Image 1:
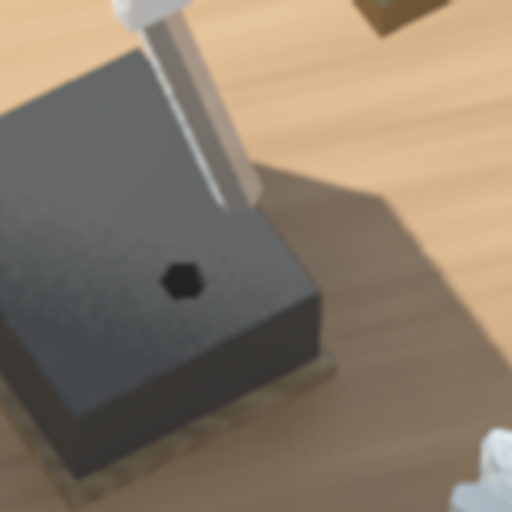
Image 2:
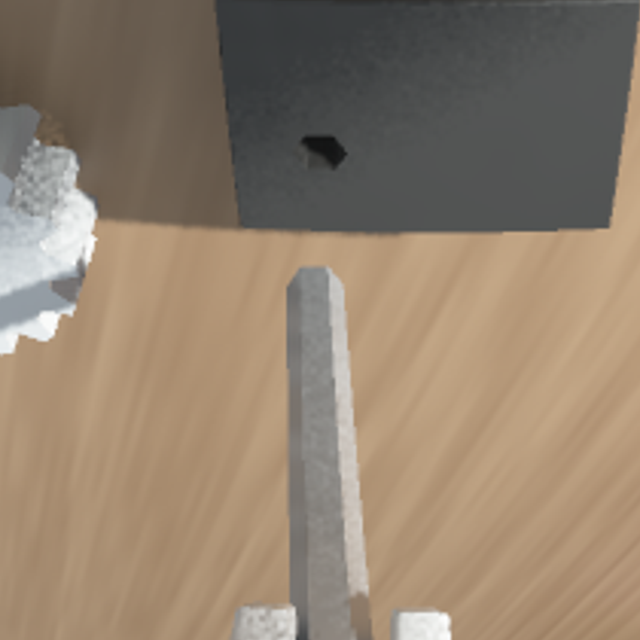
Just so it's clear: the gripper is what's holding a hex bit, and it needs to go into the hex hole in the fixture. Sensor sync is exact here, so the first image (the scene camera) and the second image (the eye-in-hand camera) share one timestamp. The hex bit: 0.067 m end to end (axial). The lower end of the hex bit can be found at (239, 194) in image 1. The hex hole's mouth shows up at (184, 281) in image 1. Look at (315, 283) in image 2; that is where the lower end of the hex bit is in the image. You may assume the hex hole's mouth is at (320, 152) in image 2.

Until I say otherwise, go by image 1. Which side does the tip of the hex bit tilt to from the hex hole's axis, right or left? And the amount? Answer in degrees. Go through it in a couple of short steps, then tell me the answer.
Tip at (239, 194)
30 mm back along its center line: (170, 44)
If it were straight, that would be at (243, 30)
The difference has a component of 72.5 px left
At about 9.68 px/mm, that's 72.5 / 9.68 = 7.5 mm
Its back end leans asin(7.5 / 30) = 14° that way, so its tip points right
So: right, 14°

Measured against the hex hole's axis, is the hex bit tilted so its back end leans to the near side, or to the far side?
near side

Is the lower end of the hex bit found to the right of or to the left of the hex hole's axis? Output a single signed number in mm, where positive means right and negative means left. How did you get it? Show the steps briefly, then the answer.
Tip at (239, 194), hex hole at (184, 281)
Gap along the axis ≈ 11.5 mm
Pushed straight in, it lands at (238, 253)
Its miss has a component of 54.1 px right
Scale that way ≈ 9.16 px/mm
Offset = 54.1 / 9.16 = 5.9 mm
So: 5.9

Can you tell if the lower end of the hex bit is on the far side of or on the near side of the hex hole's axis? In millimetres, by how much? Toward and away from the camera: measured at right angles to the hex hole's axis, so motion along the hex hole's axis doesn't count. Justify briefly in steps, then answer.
Image 1: tip at (239, 194), hex hole at (184, 281)
Image 2: tip at (315, 283), hex hole at (320, 152)
Let g be the gap along the axis, d the offset away from image 1's camera, and s the offset to the right in image 1
s ≈ 5.9 mm
In image 1 it looks 9.4 mm out along the axis: 0.55 g + 0.83 d - 0.01 s = 9.4
In image 2 it looks 0.8 mm across the axis (right is positive): 0.9 d - 0.43 s = 0.8
Solving: g = 11.6 mm, d = 3.7 mm
So: far side, 3.7 mm
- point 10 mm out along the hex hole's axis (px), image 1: (184, 230)
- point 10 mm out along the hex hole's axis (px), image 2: (312, 224)
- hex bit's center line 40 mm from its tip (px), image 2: (329, 603)
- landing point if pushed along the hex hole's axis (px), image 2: (323, 200)

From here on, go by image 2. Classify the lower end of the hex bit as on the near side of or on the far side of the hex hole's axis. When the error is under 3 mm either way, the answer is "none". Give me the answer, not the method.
far side
